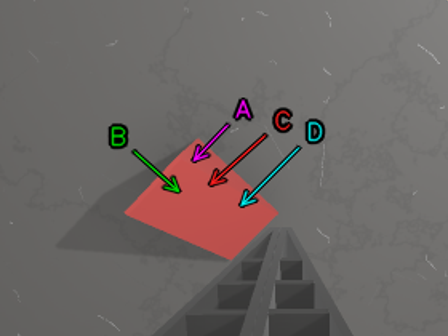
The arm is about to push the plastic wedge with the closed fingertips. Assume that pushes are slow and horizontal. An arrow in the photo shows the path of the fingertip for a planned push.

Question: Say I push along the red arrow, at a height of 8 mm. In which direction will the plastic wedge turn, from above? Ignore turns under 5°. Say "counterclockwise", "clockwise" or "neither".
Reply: neither
